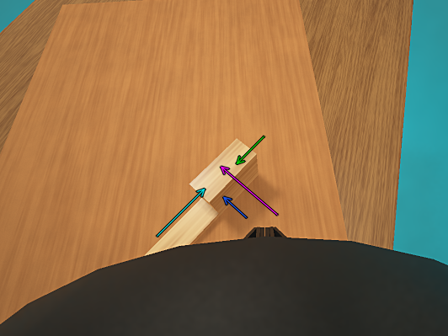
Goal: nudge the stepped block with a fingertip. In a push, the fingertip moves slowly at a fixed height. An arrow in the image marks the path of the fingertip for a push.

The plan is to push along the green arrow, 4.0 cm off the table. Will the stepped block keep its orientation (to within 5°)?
Yes
